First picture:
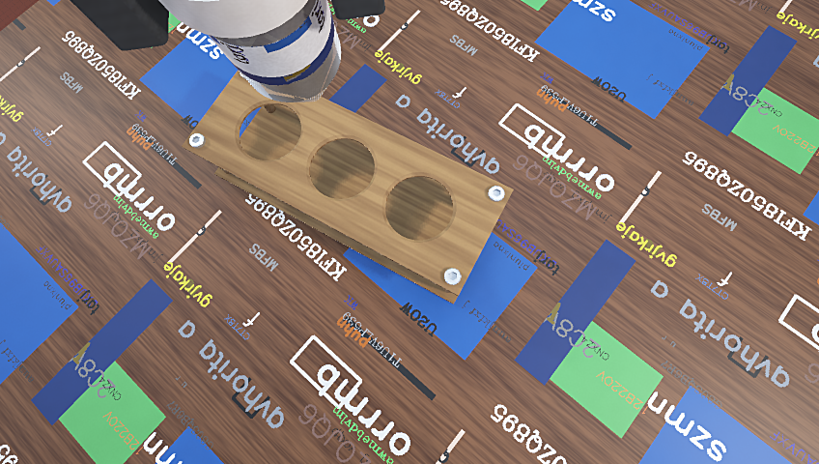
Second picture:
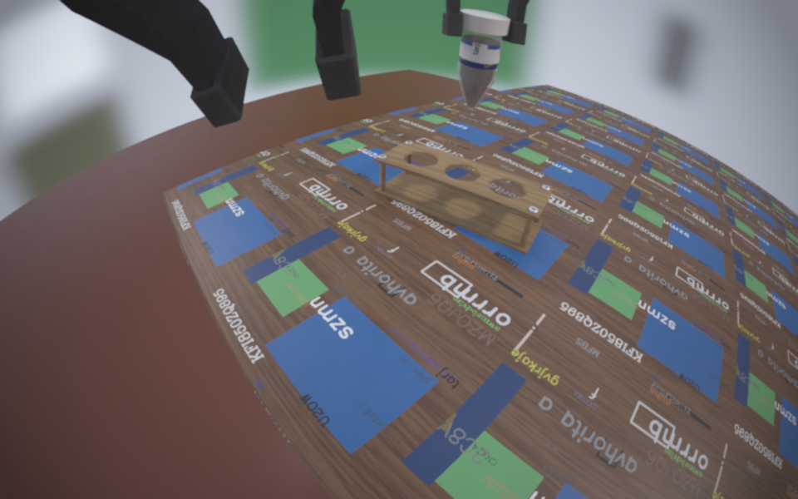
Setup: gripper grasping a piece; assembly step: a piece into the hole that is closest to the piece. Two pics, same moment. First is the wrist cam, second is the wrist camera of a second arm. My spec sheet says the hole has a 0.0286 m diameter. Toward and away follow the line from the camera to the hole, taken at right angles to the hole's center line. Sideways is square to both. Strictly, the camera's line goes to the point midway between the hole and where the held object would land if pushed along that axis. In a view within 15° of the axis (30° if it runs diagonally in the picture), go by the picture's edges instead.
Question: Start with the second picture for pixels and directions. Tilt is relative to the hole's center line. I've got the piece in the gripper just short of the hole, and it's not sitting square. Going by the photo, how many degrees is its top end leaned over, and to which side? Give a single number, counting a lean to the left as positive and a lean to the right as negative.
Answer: -3°
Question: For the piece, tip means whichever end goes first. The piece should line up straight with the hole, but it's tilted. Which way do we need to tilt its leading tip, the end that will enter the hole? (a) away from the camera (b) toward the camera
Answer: b
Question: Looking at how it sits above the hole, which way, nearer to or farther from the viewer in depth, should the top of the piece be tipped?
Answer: Away from the viewer
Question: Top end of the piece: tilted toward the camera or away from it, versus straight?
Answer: Toward
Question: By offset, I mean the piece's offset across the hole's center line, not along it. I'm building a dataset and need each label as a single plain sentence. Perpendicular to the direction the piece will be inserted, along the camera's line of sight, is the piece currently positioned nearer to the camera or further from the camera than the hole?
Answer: It is positioned further from the camera.
